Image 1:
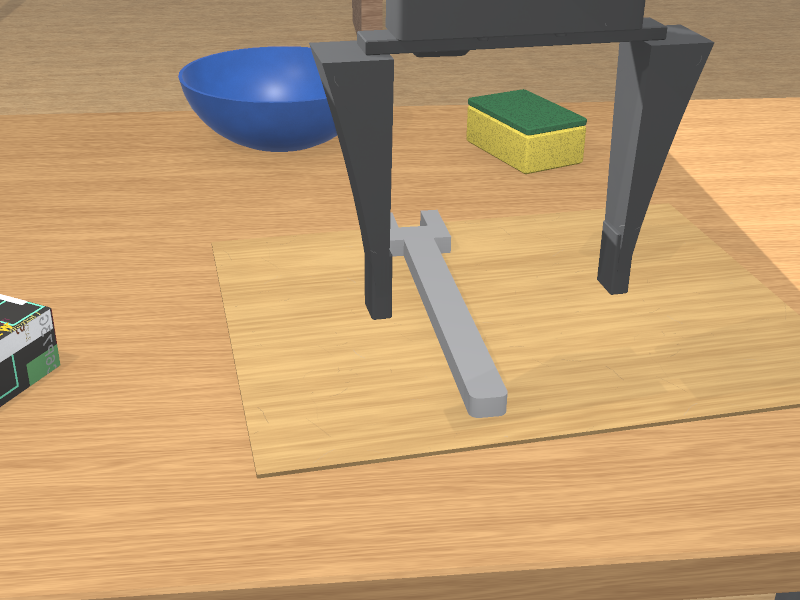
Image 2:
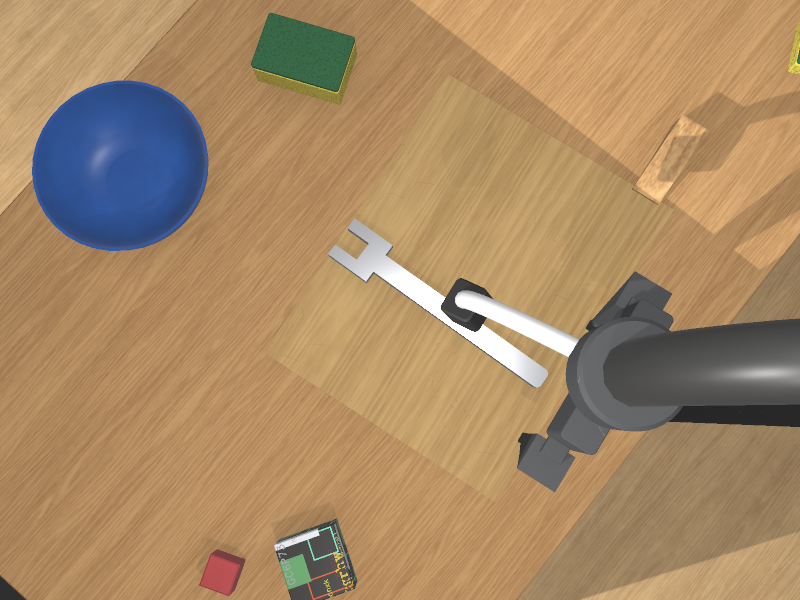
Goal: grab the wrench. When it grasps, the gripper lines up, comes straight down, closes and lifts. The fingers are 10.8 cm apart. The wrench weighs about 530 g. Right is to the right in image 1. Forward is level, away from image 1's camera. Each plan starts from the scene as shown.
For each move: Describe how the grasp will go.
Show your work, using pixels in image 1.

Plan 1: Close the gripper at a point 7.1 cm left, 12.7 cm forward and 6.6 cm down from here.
Open fingertips: [271, 304] and [444, 287]
Their height above the table: 0.8 cm
Way in: a finger hits the wrench at [442, 275].
Answer: A finger hits the wrench on the way in.

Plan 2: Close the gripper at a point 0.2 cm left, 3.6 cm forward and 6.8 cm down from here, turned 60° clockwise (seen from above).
Open fingertips: [411, 341] and [559, 420]
Their height above the table: 0.6 cm
Way in: clear.
The fingers overlap it by 0.6 cm from their tips.
Width at the pads: 5.6 cm
Once gripped, the pads press on it about 15° from head-on.
Weight: about 530 g
Center of mass: [437, 289], 10.2 cm horizontally from the middle of where it's gripped
That's more twist than the pads can resist.
Answer: It swings in the fingers, since they grip too far from its center of mass.

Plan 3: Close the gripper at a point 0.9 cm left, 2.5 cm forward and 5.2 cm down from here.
Open fingertips: [369, 375] and [567, 352]
Their height above the table: 2.2 cm
Way in: clear.
Between the pads: nothing. They close 1.0 cm short of it.
Answer: The fingers miss it, and close on air.

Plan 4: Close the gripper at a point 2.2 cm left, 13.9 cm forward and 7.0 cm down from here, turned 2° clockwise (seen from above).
Open fingertips: [353, 300] and [522, 287]
Their height above the table: 0.3 cm
Way in: clear.
The fingers overlap it by 0.9 cm from their tips.
Width at the pads: 2.0 cm
Once gripped, the pads press on it head-on.
Weight: about 530 g
Center of mass: [437, 289], 0.1 cm horizontally from the middle of where it's gripped
The pads can hold that.
Answer: It's held firmly, and lifts cleanly.

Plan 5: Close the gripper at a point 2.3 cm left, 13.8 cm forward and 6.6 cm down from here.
Open fingertips: [351, 297] and [519, 280]
Their height above the table: 0.7 cm
Way in: clear.
The fingers overlap it by 0.4 cm from their tips.
Width at the pads: 2.0 cm
Once gripped, the pads press on it head-on.
Weight: about 530 g
Center of mass: [437, 289], 0.1 cm horizontally from the middle of where it's gripped
The pads can hold that.
Answer: It's held firmly, and lifts cleanly.

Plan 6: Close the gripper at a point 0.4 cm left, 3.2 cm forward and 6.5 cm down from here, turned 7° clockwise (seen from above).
Open fingertips: [378, 383] and [578, 372]
Their height above the table: 0.9 cm
Way in: clear.
The fingers overlap it by 0.3 cm from their tips.
Width at the pads: 2.0 cm
Once gripped, the pads press on it head-on.
Weight: about 530 g
Center of mass: [437, 289], 10.9 cm horizontally from the middle of where it's gripped
That's more twist than the pads can resist.
Answer: It swings in the fingers, since they grip too far from its center of mass.

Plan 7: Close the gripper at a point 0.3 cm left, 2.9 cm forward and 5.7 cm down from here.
Open fingertips: [382, 379] and [577, 356]
Their height above the table: 1.7 cm
Way in: clear.
Between the pads: nothing. They close 0.5 cm short of it.
Answer: The fingers miss it, and close on air.

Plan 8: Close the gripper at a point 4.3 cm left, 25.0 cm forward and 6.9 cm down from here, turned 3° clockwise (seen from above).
Open fingertips: [329, 224] and [478, 214]
Their height above the table: 0.5 cm
Way in: clear.
The fingers overlap it by 0.7 cm from their tips.
Width at the pads: 4.4 cm
Once gripped, the pads press on it head-on.
Weight: about 530 g
Center of mass: [437, 289], 10.9 cm horizontally from the middle of where it's gripped
That's more twist than the pads can resist.
Answer: It swings in the fingers, since they grip too far from its center of mass.
